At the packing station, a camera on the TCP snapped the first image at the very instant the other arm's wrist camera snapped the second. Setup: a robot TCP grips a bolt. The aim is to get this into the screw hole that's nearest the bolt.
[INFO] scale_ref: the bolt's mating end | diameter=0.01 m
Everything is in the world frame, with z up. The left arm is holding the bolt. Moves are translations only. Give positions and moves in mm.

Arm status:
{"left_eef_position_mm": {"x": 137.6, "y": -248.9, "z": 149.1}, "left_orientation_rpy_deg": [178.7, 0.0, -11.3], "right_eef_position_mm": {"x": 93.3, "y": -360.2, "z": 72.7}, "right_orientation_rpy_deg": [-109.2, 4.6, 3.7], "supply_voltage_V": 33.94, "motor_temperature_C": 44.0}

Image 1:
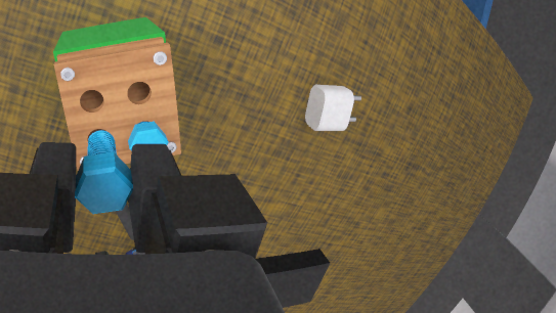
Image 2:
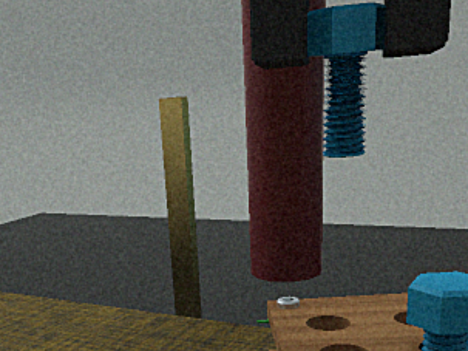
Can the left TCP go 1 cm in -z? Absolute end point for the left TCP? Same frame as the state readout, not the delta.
{"x": 137.6, "y": -248.9, "z": 139.1}
